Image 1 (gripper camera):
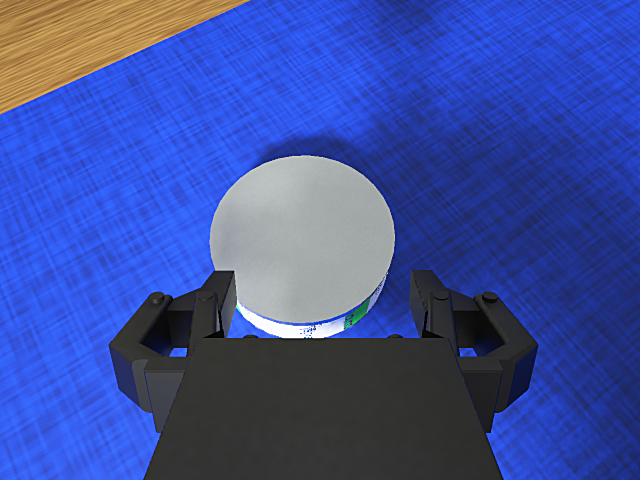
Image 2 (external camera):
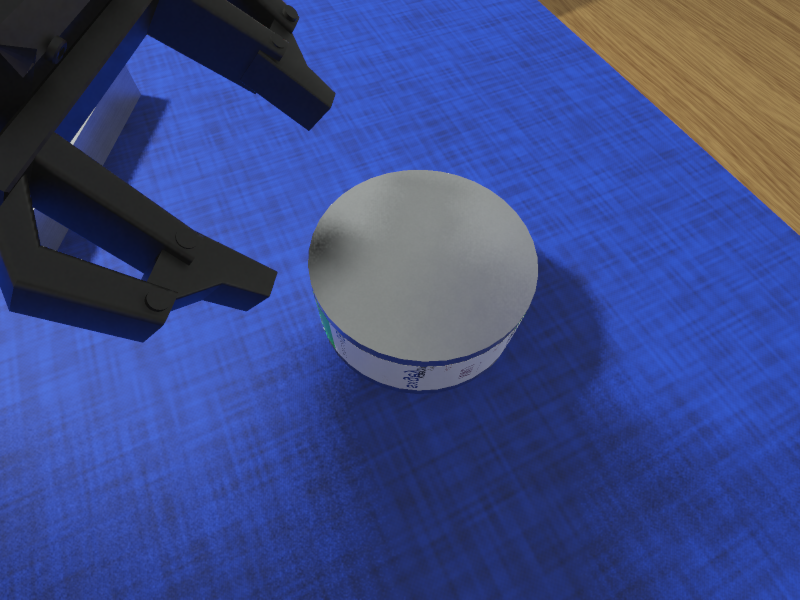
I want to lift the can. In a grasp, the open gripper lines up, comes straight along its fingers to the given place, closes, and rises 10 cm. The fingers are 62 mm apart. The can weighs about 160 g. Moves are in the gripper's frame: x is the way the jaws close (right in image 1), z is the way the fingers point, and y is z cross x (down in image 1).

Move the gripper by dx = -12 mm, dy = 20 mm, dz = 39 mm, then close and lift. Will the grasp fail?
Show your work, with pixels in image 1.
Open fingertips: [227, 282] and [366, 282]
Their height above the table: 31 mm
Way in: a finger hits the can at [368, 295].
Answer: Yes
